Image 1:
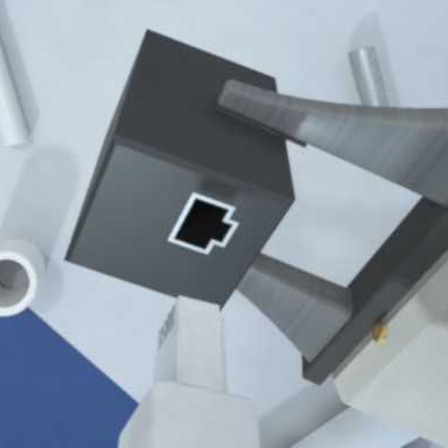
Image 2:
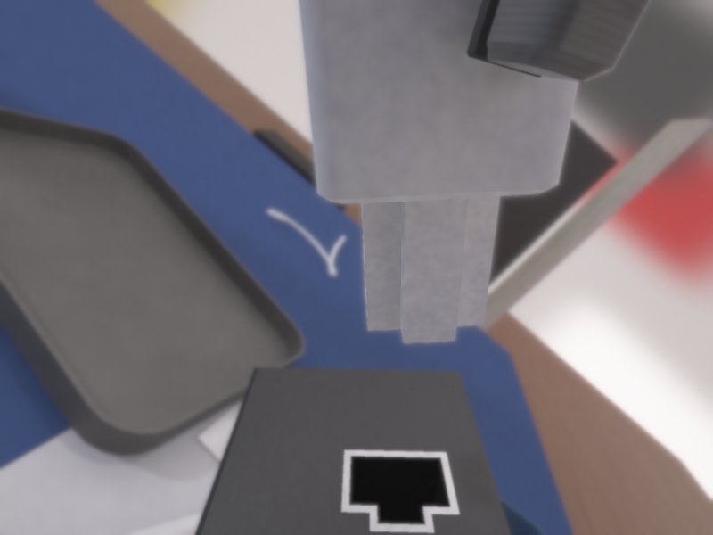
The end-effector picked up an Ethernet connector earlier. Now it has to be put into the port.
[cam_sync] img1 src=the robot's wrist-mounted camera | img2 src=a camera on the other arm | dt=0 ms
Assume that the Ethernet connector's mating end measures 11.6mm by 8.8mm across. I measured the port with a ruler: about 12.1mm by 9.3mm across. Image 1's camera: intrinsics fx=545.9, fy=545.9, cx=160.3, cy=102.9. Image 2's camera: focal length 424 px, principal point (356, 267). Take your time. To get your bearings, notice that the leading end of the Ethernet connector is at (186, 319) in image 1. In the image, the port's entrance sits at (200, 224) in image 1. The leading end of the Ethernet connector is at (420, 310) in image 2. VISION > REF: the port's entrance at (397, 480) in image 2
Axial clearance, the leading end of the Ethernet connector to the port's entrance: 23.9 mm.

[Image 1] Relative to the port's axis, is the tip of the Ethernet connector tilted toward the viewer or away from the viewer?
toward
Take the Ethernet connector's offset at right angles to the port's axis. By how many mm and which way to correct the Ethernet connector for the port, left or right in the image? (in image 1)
1.4 mm right
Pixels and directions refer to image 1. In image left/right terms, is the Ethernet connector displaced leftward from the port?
Yes
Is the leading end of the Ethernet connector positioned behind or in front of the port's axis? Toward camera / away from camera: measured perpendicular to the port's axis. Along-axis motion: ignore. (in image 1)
in front
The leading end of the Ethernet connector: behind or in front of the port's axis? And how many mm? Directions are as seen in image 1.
1.8 mm in front
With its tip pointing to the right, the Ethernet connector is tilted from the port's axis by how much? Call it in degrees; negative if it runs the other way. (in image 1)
-3
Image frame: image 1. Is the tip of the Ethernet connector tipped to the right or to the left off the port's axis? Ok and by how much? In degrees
3° left
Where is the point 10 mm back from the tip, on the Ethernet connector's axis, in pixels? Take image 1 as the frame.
(185, 382)
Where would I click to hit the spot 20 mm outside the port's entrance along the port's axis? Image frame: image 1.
(196, 307)
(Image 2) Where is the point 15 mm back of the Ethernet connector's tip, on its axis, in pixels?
(425, 172)
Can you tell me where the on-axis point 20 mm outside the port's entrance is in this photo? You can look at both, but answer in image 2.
(408, 351)
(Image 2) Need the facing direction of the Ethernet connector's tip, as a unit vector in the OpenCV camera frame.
[0.05, 0.87, 0.50]
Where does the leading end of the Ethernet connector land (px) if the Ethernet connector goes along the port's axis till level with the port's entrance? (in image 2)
(405, 467)
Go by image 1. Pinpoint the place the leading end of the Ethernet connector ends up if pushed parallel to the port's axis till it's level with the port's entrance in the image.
(193, 217)
